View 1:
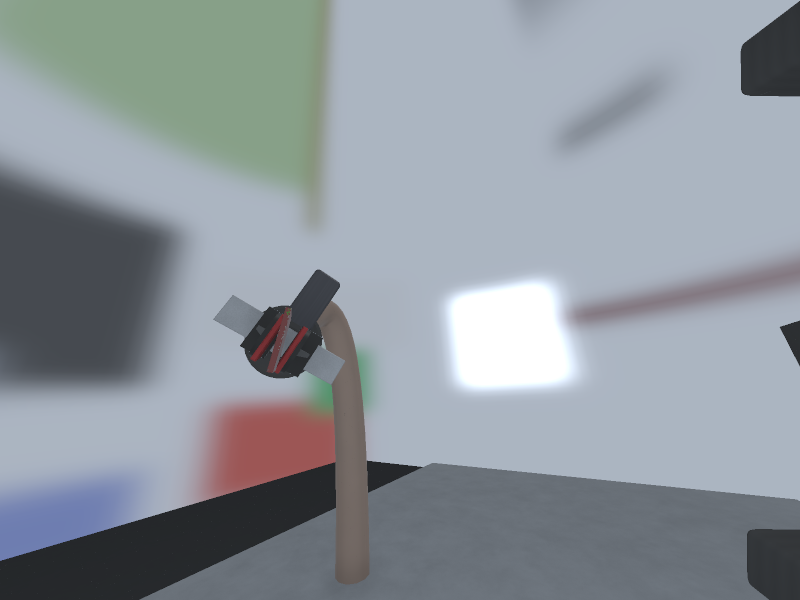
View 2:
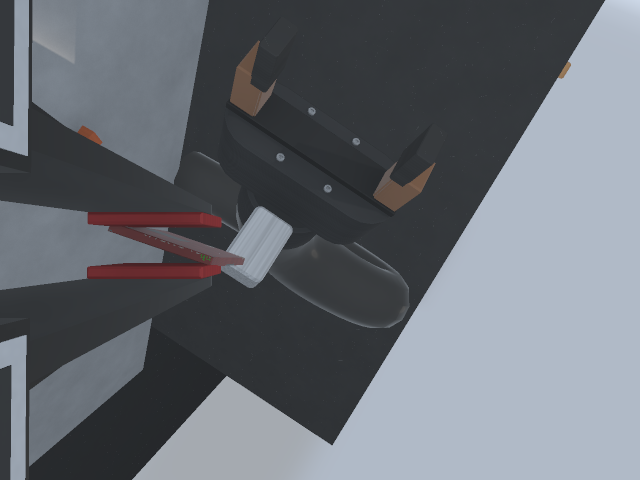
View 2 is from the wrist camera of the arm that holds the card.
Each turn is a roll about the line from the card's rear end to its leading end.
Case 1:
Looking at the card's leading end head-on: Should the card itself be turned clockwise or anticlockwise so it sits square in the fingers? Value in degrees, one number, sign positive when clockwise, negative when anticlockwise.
+19
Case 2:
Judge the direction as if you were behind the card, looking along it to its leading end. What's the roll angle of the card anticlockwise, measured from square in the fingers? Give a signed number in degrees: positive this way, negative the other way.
-19
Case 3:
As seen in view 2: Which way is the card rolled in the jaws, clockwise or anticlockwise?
clockwise
